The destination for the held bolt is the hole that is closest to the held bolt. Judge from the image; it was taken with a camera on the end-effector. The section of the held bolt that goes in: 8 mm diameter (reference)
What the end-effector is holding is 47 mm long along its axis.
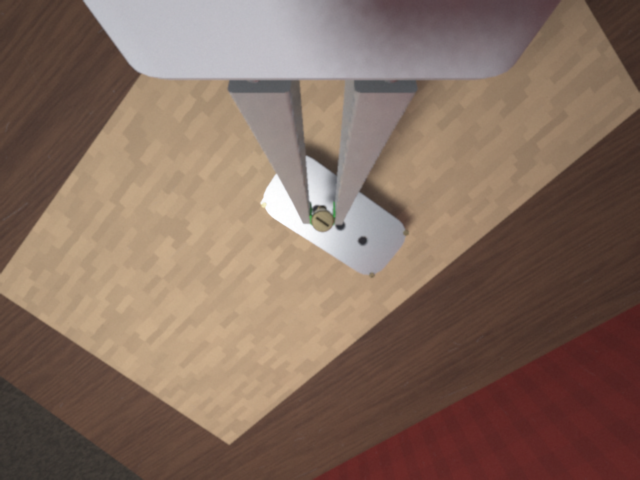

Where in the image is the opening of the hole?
[317, 209]
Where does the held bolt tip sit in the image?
[322, 209]
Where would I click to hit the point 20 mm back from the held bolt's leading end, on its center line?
[322, 213]
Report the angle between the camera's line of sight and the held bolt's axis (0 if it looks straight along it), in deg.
10.1
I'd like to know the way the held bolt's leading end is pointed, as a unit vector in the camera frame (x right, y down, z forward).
[0.00, -0.27, 0.96]
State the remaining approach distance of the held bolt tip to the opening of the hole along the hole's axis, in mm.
Hard to tell when looking along the axis: about 3 to 26 mm. A side view would settle it.
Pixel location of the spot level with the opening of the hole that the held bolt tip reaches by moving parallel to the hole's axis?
[322, 205]
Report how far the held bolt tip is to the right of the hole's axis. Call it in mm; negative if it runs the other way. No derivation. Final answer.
4.8
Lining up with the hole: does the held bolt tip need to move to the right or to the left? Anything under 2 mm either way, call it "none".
Left
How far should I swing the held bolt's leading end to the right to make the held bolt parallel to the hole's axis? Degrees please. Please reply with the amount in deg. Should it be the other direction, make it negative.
0.0
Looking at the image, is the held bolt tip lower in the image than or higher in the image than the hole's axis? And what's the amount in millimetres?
3.8 mm higher
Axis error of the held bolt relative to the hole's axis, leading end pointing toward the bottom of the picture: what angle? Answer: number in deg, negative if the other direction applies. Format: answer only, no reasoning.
0.0
